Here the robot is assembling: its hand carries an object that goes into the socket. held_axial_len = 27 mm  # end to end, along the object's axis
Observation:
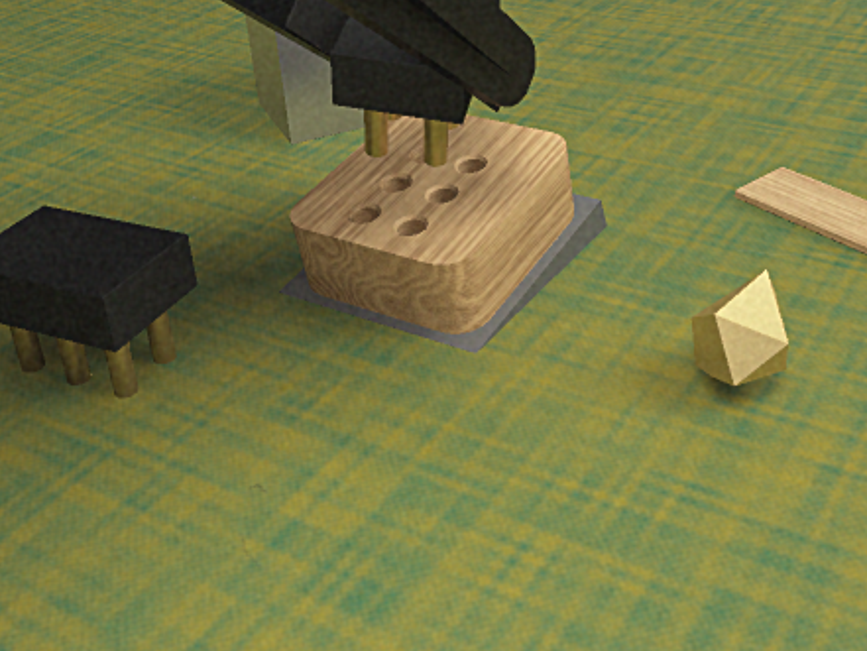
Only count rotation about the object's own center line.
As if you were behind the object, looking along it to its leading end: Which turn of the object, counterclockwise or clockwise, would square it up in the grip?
clockwise

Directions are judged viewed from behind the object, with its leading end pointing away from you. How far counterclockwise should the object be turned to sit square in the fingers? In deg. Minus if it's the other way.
-24
